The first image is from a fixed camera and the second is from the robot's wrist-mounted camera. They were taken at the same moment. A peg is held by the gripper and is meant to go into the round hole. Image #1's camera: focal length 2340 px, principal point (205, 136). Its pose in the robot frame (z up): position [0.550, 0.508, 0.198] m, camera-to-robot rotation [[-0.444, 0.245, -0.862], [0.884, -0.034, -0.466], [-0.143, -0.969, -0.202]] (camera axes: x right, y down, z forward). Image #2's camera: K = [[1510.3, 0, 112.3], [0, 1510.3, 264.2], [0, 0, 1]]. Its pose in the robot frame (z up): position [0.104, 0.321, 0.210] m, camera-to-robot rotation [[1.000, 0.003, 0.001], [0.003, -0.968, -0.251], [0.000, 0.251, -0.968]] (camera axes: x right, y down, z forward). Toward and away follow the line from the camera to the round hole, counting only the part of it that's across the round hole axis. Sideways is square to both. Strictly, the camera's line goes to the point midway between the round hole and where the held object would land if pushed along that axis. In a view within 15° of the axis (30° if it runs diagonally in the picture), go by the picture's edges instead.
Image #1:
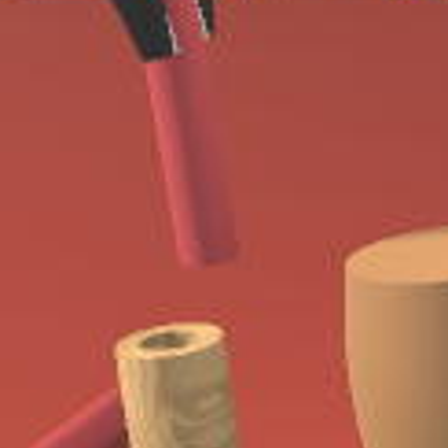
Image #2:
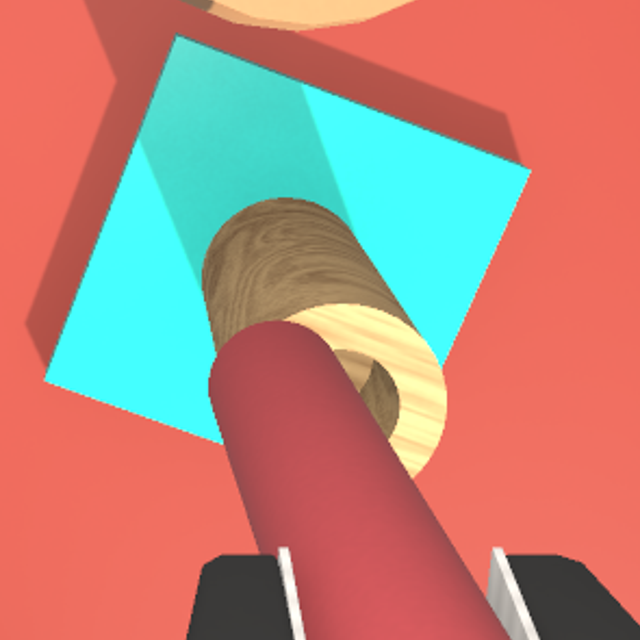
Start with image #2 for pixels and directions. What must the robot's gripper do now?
Tilt the peg's tail end 3 deg left, pivoting on its tip. Move the peg 0.53 cm right and 1.08 cm away from the camera. Then guide it straight in.
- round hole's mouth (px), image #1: (168, 340)
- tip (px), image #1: (210, 257)
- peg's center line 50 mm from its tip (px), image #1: (170, 31)
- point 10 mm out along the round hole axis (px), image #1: (162, 295)
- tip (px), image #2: (274, 384)
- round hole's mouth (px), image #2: (338, 408)
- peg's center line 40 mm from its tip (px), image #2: (359, 568)
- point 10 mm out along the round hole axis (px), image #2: (352, 441)
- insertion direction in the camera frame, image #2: [0.00, -0.25, 0.97]
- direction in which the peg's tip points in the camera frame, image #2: [-0.05, -0.25, 0.97]
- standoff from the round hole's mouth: 1.58 cm
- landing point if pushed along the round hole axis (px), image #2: (259, 336)
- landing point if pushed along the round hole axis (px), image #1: (220, 327)
